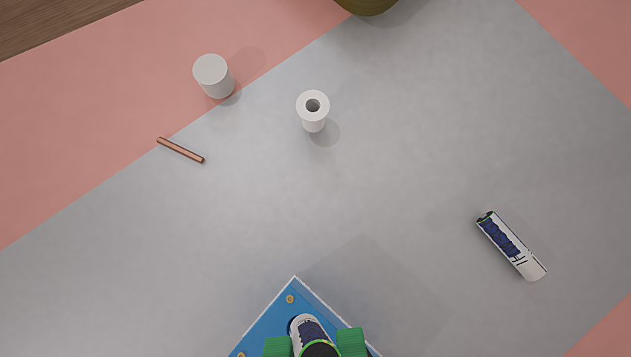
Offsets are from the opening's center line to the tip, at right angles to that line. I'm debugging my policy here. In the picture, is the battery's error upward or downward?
Upward
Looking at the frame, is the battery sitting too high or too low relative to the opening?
Too high
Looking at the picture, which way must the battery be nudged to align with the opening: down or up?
Down
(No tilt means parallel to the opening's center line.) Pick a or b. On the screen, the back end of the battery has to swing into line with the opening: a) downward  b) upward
a
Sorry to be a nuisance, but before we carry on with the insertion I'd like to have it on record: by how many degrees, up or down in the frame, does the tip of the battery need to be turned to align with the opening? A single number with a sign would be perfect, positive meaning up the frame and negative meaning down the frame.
+3°
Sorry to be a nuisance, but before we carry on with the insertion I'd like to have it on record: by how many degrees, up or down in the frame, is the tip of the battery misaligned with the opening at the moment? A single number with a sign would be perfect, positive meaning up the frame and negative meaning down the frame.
-3°
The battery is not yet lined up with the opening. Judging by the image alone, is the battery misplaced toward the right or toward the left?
Toward the right
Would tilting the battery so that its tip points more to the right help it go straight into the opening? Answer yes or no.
yes
